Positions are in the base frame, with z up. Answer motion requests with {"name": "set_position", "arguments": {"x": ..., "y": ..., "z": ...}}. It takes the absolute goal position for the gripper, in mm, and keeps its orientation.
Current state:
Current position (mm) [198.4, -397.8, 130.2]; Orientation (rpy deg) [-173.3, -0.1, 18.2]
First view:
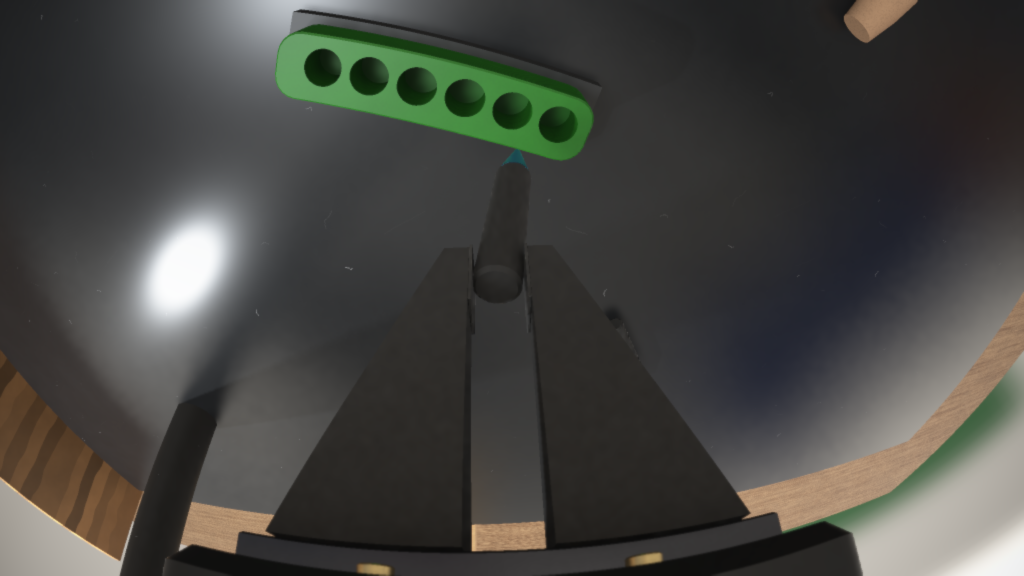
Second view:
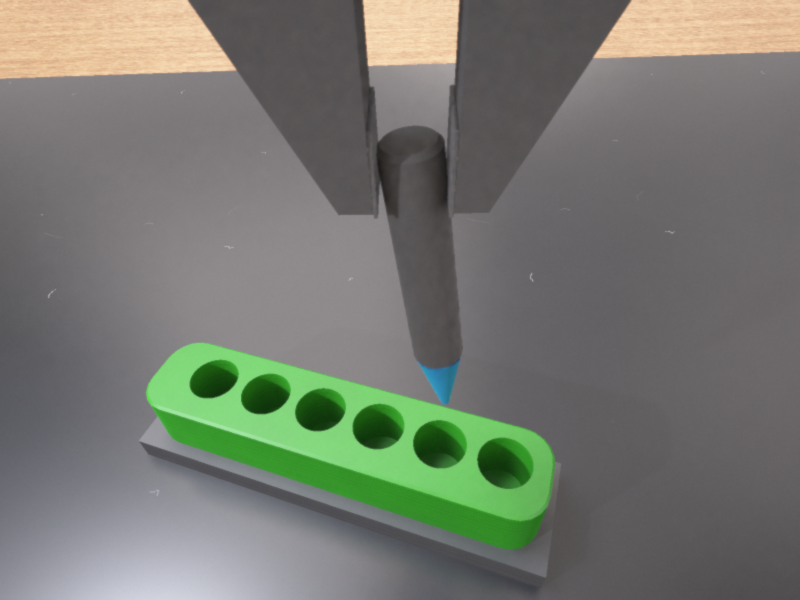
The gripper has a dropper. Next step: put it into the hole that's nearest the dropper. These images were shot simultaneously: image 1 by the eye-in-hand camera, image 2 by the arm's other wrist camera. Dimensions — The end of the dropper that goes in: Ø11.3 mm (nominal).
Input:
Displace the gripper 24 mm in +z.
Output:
{"name": "set_position", "arguments": {"x": 198.4, "y": -397.8, "z": 154.2}}
